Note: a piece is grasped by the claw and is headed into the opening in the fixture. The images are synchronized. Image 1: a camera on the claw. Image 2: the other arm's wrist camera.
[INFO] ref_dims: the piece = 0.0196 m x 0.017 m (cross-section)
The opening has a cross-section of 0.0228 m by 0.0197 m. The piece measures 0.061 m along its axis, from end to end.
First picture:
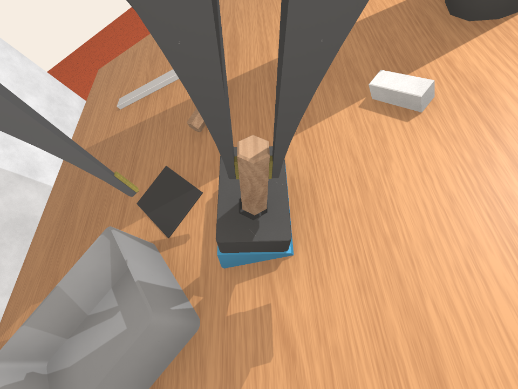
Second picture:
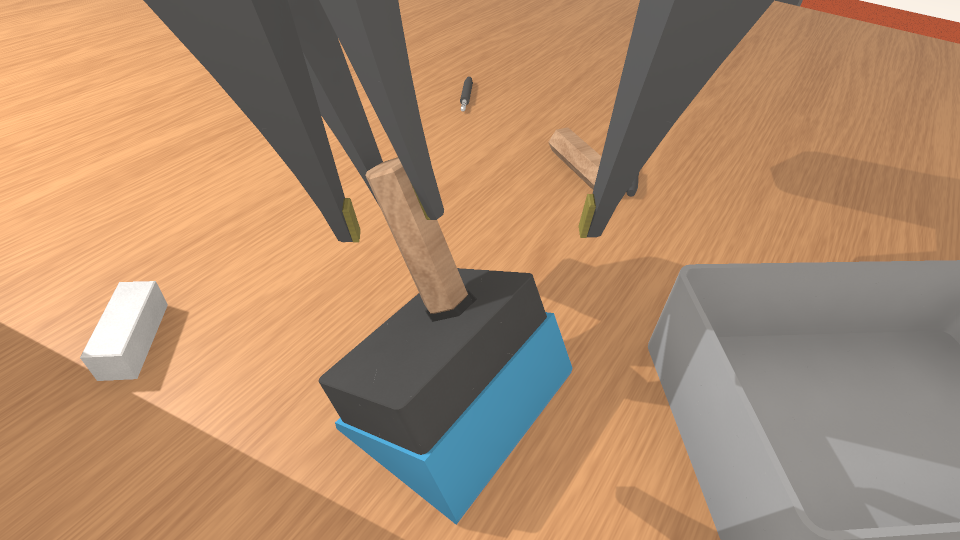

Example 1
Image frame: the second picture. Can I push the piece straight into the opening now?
Yes. It's lined up and straight, so slide it straight in.
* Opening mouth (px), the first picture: (253, 205)
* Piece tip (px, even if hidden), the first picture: (254, 203)
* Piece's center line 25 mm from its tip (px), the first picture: (254, 184)
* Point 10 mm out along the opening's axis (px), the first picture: (252, 198)
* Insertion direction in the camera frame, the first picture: [0.00, 0.51, 0.86]
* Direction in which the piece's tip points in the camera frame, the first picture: [0.00, 0.51, 0.86]
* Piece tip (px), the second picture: (446, 301)
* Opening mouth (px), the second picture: (450, 305)
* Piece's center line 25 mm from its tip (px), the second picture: (424, 249)
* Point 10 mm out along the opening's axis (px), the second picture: (441, 284)
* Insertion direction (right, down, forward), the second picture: [0.33, 0.84, 0.42]
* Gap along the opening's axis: 1.7 mm
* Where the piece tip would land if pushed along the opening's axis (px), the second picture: (448, 305)
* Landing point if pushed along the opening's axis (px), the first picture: (254, 204)
